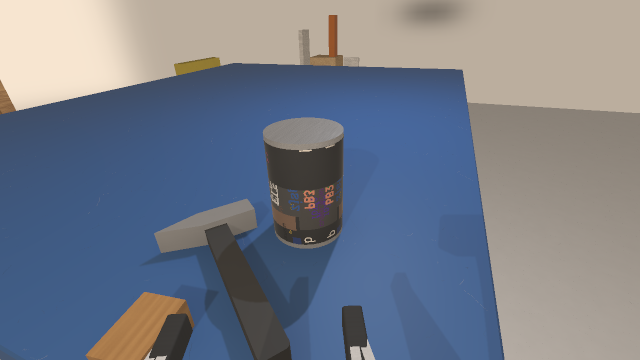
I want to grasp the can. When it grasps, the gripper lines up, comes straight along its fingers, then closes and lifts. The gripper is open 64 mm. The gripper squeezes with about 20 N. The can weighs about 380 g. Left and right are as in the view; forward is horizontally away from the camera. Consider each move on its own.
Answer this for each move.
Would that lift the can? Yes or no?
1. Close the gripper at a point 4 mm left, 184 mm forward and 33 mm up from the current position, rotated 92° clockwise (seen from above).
No
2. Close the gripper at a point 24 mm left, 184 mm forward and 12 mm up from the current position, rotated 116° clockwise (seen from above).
No
